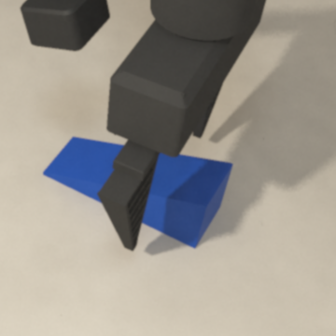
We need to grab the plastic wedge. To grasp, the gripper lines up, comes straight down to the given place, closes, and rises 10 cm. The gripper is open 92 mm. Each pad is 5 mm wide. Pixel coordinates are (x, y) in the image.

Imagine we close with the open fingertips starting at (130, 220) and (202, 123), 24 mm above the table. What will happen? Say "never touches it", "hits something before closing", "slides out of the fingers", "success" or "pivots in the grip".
success
